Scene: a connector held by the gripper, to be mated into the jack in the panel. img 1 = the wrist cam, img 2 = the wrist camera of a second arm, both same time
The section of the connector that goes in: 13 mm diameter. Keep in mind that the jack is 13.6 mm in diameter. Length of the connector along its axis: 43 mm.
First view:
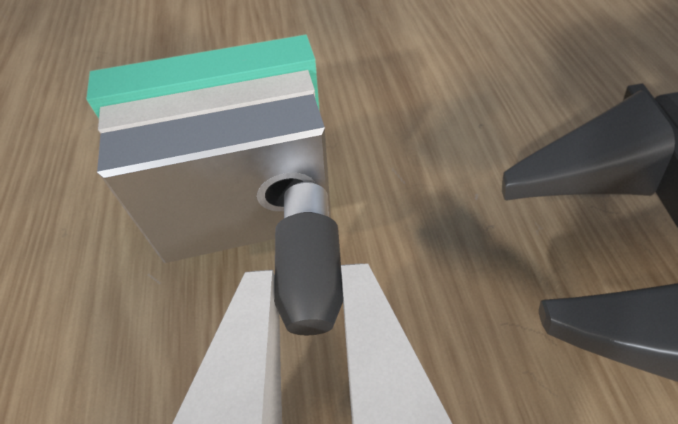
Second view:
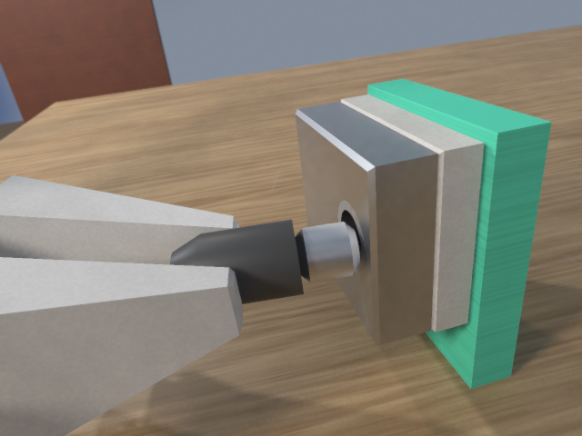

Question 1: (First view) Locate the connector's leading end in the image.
(305, 191)
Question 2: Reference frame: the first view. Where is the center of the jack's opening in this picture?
(287, 192)
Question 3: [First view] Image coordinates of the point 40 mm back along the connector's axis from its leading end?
(309, 317)
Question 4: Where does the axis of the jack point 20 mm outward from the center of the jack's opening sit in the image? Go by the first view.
(299, 247)
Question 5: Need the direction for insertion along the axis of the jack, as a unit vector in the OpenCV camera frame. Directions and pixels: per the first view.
[-0.24, -0.79, 0.56]
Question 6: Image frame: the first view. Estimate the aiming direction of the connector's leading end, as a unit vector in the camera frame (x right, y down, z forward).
[-0.07, -0.83, 0.56]
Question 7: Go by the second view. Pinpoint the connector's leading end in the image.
(355, 247)
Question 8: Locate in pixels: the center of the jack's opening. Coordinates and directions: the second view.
(350, 236)
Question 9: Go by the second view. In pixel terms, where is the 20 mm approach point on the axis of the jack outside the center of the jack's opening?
(273, 254)
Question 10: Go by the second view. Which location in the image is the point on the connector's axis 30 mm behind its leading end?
(230, 267)
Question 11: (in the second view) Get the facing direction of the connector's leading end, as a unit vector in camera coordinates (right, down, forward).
[0.99, -0.16, 0.02]
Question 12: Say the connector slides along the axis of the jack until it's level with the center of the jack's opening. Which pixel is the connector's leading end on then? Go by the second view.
(359, 246)
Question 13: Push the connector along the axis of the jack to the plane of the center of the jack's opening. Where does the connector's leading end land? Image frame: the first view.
(305, 188)
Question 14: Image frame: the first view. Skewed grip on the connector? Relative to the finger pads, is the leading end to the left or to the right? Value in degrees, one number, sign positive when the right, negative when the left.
0
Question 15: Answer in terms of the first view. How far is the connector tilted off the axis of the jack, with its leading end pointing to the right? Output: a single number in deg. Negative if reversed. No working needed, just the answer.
10
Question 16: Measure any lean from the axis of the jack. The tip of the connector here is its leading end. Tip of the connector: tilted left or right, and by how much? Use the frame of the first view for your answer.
Right by 10°
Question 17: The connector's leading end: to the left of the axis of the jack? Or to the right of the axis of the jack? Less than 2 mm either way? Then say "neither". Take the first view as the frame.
Right
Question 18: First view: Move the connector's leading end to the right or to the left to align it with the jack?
Left
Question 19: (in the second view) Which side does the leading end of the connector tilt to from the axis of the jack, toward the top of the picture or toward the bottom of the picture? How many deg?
Down, 4°
